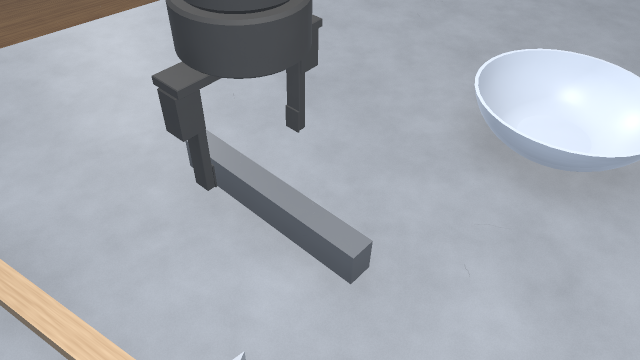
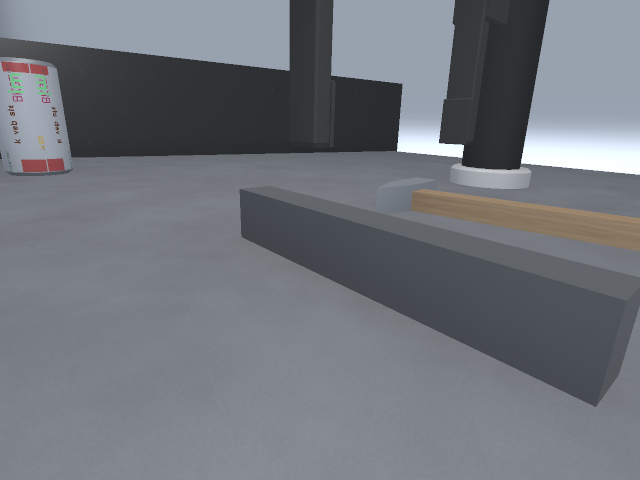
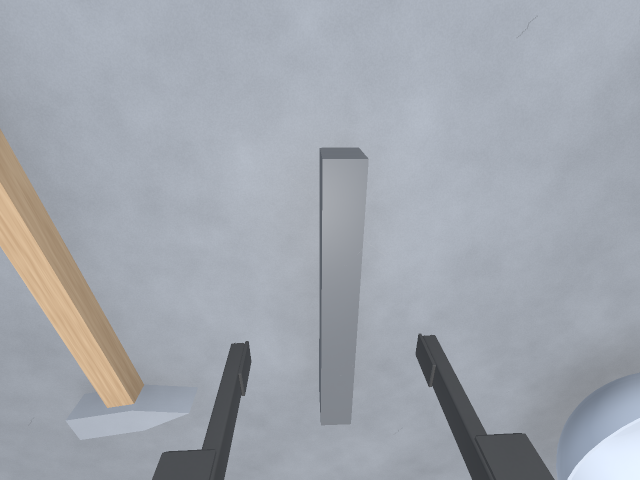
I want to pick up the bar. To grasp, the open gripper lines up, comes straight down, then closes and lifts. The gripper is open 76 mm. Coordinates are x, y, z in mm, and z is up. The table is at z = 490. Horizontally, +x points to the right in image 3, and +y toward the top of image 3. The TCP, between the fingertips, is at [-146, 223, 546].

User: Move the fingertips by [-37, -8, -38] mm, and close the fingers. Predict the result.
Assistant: A finger hits the bar on the way in.

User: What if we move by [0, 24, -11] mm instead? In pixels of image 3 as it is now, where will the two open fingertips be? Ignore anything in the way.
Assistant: [249, 292] and [415, 286]

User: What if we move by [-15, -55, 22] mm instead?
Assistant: [222, 477] and [385, 468]

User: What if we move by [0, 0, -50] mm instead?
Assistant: [262, 288] and [390, 284]

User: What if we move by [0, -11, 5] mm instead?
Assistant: [250, 377] and [417, 369]

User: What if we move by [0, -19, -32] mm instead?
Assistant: [261, 335] and [395, 329]

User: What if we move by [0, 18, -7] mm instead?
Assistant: [247, 308] and [416, 302]
